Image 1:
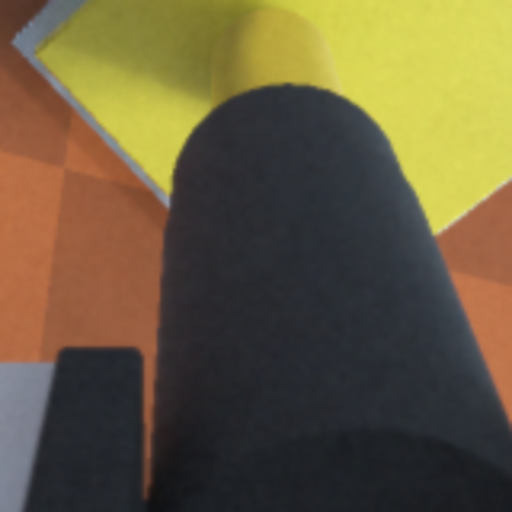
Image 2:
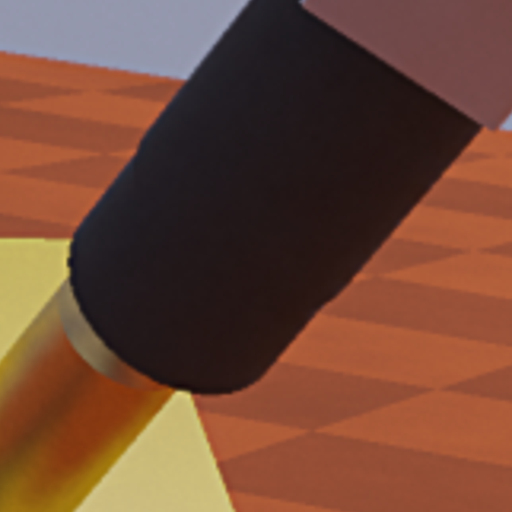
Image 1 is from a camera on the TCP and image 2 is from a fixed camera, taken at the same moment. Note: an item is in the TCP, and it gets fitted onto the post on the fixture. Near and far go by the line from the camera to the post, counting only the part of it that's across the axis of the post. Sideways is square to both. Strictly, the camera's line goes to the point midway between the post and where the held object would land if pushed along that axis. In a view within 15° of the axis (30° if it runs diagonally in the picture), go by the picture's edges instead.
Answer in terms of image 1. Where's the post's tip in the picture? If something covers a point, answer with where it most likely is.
(285, 162)

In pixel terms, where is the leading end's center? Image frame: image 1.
(285, 193)

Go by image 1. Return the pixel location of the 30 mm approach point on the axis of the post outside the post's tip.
(301, 267)

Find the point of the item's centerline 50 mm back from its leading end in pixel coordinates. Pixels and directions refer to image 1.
(322, 417)

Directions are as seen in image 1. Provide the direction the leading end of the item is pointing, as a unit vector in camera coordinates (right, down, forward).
[-0.01, -0.38, 0.92]

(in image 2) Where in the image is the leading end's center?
(173, 297)

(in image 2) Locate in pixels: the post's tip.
(137, 315)

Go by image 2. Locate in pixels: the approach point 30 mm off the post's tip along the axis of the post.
(267, 157)

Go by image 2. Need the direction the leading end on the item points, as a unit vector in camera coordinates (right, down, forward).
[-0.53, 0.58, 0.62]

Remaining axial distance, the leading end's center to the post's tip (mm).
5.4 mm

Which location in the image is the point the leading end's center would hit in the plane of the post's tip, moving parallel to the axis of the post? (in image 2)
(150, 325)

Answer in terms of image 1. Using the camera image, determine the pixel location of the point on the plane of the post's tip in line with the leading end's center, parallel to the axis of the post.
(283, 176)

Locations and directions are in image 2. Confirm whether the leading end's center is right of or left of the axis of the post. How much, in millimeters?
Right, 1.8 mm

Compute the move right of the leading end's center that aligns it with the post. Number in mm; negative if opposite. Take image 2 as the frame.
-1.8
